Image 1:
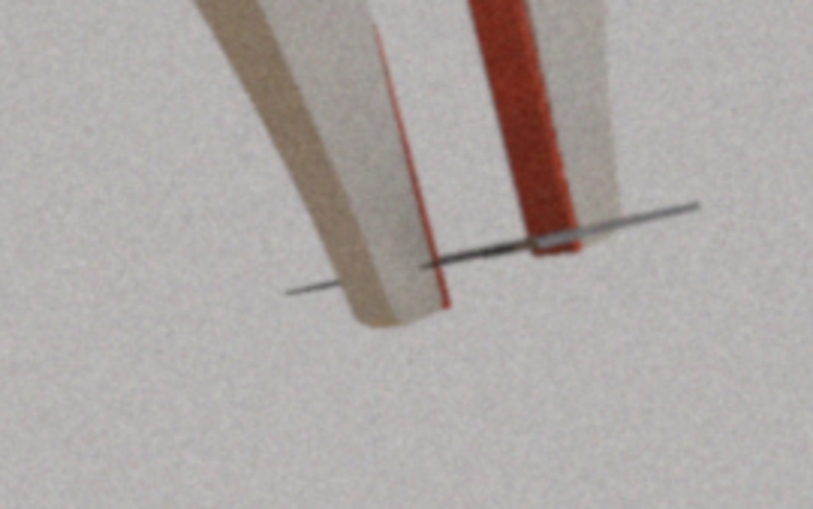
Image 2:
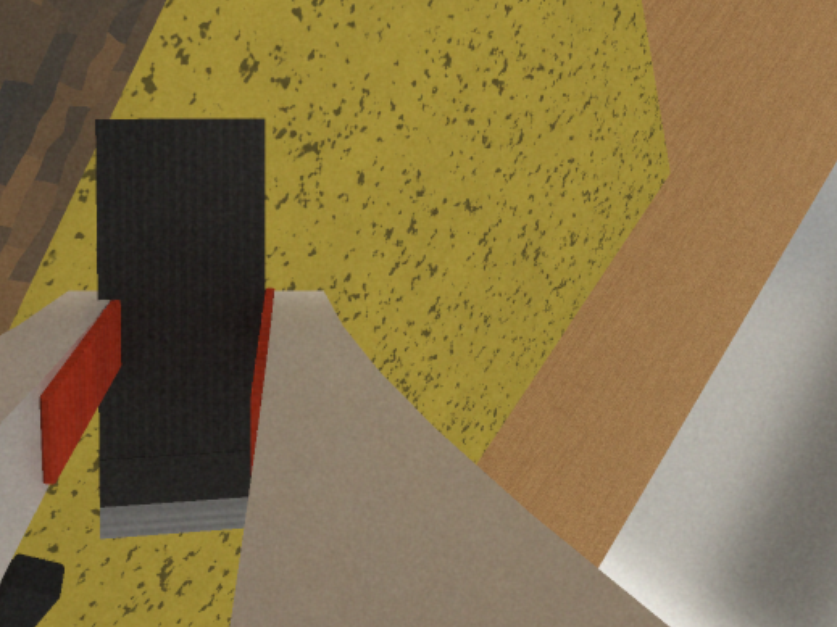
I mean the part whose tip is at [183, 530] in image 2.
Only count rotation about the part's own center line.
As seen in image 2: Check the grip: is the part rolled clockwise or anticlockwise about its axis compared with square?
Anticlockwise

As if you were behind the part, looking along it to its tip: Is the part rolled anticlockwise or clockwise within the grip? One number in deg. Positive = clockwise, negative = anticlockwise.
-8

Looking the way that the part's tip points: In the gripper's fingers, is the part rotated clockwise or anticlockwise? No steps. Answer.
Anticlockwise

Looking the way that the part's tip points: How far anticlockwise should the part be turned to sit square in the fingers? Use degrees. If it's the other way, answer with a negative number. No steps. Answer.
-8

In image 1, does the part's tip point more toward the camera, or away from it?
Toward
